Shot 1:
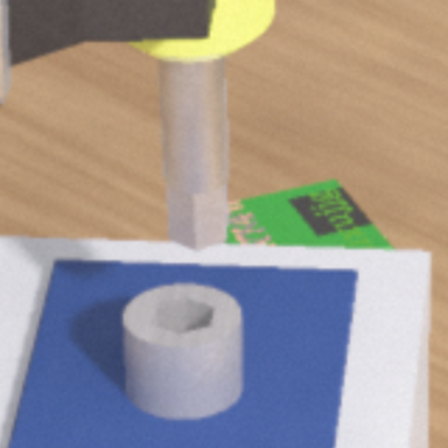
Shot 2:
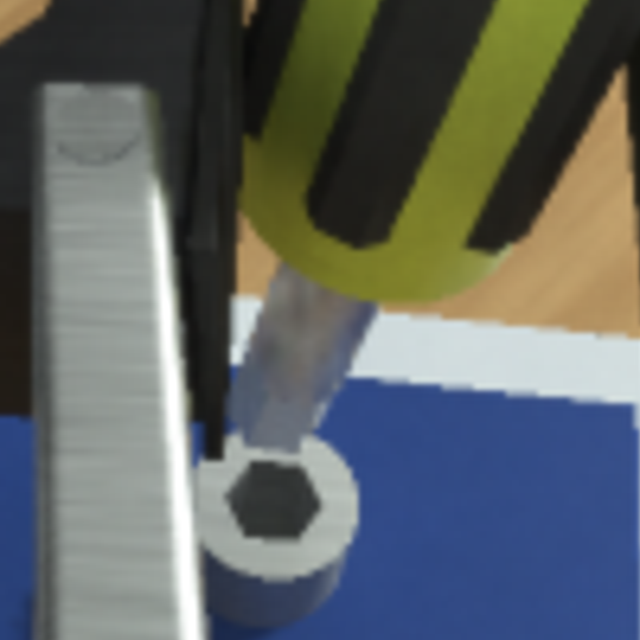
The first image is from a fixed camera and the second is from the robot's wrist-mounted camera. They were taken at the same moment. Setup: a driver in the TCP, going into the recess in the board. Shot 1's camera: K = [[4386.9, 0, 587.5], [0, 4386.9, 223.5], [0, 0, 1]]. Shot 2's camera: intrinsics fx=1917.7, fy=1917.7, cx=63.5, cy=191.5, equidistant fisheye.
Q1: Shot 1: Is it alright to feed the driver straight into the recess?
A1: No. Tilt the driver's upper end 6° away from the viewer, pivoting on its lower end. Shift the driver 2.4 mm to the left and 1.3 mm toward the viewer. Then slide it straight in.
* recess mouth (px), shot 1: x=182, y=315
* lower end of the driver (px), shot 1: x=198, y=234
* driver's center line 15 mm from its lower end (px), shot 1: x=195, y=143
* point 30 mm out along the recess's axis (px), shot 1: x=177, y=121
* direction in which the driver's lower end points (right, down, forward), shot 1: [-0.02, 0.79, 0.61]
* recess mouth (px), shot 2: x=274, y=500
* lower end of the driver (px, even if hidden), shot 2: x=271, y=415
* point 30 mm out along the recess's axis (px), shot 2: x=312, y=331
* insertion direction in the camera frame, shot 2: [-0.01, 0.58, 0.81]
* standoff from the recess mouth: 11.9 mm
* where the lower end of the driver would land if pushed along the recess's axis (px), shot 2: x=258, y=477
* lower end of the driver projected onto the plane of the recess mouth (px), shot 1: x=200, y=309

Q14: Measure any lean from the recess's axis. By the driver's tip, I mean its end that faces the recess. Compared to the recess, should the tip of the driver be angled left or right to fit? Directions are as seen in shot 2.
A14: Right.
